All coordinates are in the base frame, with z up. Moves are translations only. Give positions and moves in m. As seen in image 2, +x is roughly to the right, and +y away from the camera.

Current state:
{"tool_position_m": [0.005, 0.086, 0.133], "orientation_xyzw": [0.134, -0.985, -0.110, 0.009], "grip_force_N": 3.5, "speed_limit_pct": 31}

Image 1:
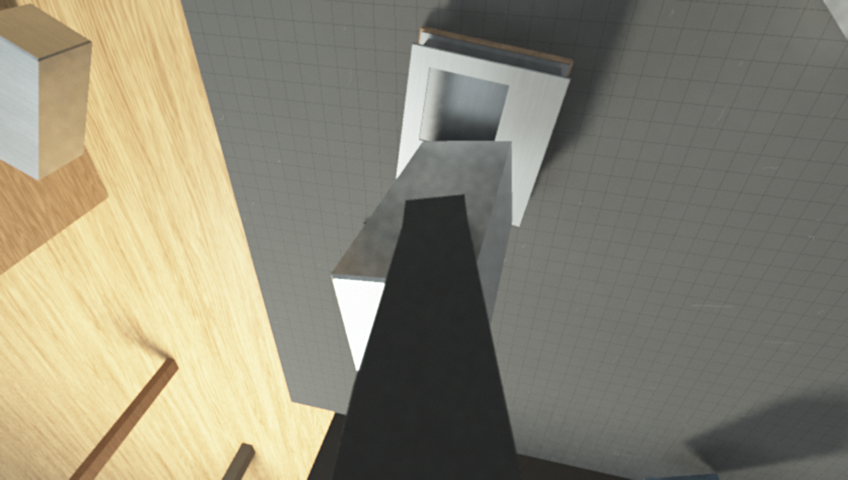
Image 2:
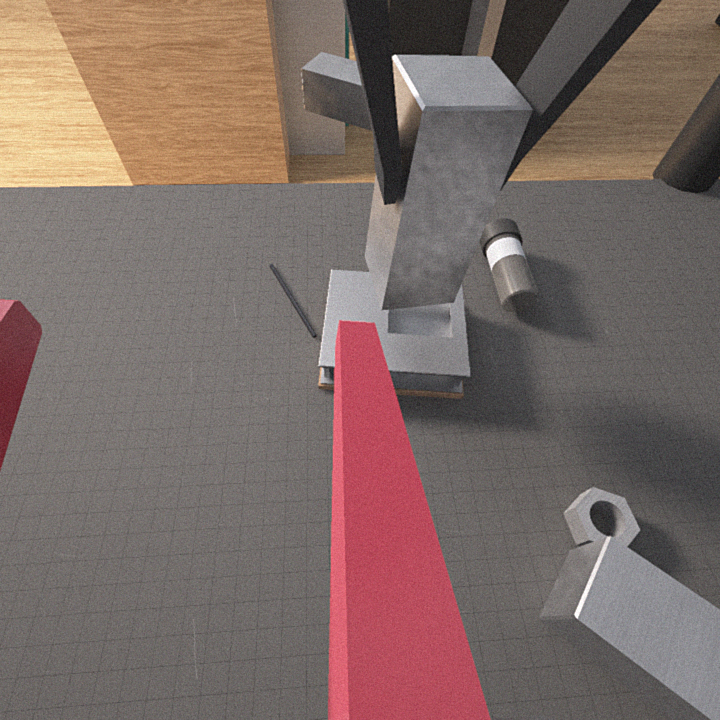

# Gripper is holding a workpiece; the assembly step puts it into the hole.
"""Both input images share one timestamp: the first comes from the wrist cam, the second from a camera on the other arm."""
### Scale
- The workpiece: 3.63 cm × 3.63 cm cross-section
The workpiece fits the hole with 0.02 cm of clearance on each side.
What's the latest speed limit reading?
31%
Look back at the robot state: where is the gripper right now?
[0.005, 0.086, 0.133]
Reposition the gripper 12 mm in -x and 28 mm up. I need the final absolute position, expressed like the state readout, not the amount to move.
[-0.007, 0.086, 0.161]
